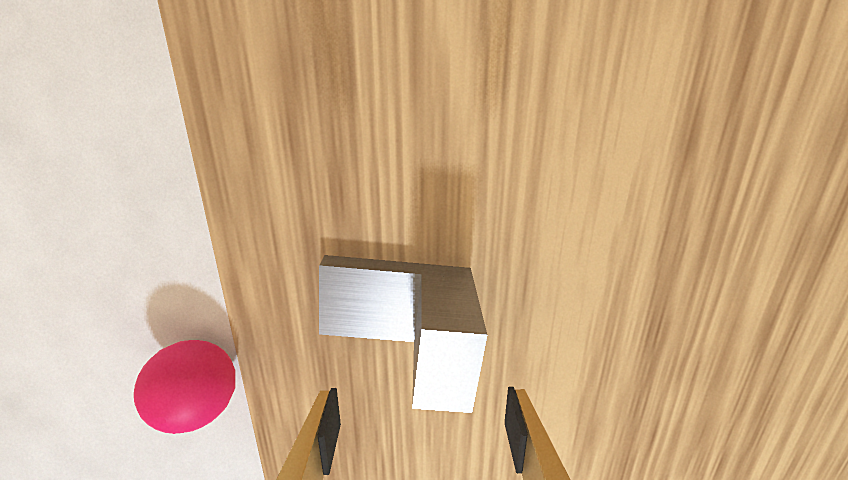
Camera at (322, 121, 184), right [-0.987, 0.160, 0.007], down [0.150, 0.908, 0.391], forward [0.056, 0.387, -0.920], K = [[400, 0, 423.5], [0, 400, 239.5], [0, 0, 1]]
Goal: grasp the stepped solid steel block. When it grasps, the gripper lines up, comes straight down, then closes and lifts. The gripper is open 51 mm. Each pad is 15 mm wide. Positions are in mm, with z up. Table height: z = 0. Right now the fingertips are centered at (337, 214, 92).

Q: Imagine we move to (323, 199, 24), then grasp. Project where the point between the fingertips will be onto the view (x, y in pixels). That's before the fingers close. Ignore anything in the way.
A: (446, 258)

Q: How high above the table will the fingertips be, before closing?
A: 24 mm

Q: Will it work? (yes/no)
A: no
